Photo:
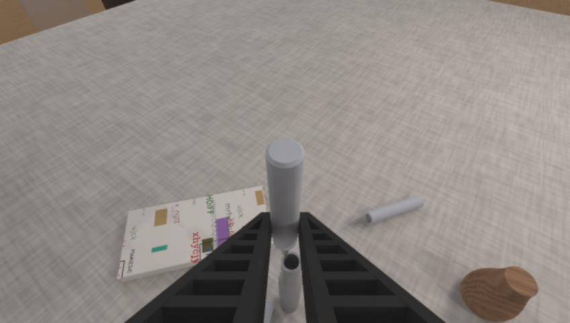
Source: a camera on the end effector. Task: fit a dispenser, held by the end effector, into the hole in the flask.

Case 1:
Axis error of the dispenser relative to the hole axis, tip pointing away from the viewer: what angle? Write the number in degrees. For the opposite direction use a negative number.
0
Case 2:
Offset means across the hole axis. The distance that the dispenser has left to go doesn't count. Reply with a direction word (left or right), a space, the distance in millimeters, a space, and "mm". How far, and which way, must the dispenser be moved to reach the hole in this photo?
right 3 mm
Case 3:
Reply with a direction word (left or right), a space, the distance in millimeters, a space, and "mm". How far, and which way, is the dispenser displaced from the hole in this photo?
left 3 mm
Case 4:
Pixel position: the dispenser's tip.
(285,256)
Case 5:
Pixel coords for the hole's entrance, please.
(291,261)
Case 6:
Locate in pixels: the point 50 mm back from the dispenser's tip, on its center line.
(285,206)
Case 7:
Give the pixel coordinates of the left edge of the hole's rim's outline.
(283,261)
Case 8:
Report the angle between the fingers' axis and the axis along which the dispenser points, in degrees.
50°
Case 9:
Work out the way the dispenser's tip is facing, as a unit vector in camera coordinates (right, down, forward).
[0.00, 0.65, 0.76]
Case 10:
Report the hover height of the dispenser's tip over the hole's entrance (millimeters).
3 mm
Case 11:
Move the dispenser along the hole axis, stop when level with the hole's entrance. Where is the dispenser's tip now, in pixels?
(285,259)
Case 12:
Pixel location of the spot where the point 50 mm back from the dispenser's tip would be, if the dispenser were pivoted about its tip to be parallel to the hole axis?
(285,206)
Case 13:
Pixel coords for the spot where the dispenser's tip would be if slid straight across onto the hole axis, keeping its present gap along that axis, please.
(291,259)
